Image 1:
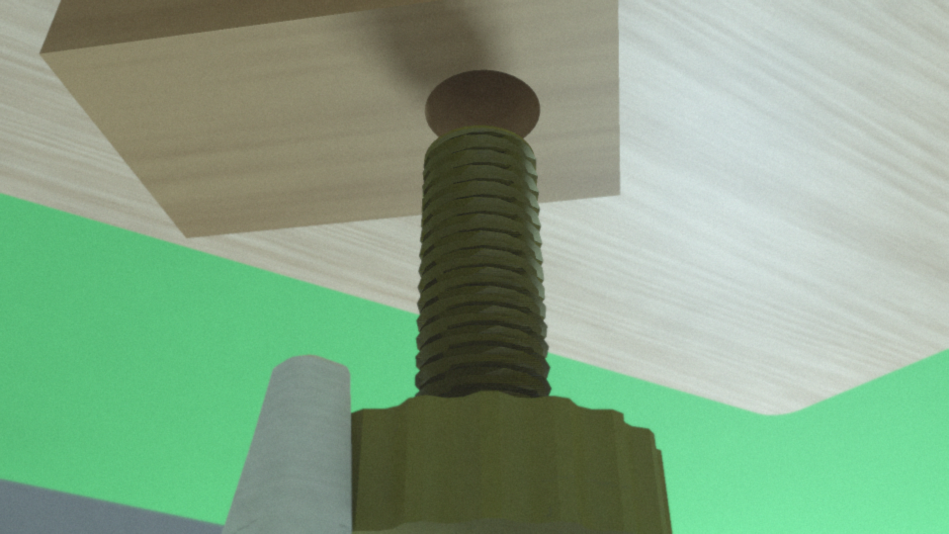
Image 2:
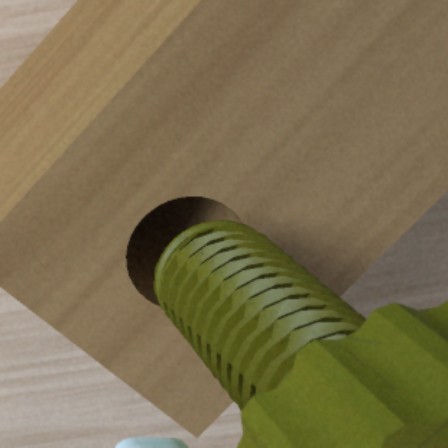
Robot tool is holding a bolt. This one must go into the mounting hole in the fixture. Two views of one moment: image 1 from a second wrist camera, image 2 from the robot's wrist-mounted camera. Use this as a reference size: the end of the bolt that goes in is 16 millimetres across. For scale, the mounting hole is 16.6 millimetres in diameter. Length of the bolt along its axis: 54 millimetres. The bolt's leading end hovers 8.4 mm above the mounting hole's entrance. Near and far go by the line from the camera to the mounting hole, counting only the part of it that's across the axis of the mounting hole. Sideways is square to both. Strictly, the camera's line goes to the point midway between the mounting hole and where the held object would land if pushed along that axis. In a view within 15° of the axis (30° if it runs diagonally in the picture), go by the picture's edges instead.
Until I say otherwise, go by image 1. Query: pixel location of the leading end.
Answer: (479, 161)
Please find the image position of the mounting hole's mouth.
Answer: (482, 112)
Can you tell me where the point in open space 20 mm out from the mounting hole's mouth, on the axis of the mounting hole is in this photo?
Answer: (484, 226)
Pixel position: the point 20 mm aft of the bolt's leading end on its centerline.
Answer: (481, 284)
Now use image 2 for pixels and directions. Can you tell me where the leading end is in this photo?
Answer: (214, 275)
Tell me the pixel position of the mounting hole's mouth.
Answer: (187, 254)
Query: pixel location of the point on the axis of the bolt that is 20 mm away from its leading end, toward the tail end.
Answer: (296, 359)
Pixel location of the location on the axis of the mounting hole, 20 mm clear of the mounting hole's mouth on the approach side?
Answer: (258, 327)
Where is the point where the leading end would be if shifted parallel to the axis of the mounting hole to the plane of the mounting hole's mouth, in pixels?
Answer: (187, 248)
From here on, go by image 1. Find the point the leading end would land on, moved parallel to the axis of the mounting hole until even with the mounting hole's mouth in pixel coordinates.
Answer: (479, 116)
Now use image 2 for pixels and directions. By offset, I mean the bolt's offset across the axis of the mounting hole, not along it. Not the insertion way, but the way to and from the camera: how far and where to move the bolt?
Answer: 0.7 mm farther from the camera
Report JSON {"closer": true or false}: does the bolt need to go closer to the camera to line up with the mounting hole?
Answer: {"closer": false}
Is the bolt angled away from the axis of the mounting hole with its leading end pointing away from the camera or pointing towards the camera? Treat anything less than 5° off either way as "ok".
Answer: ok
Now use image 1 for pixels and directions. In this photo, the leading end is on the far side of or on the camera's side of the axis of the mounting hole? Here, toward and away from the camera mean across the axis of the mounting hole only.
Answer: far side
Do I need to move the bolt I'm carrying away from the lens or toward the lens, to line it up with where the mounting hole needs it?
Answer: I need to move it toward the lens.
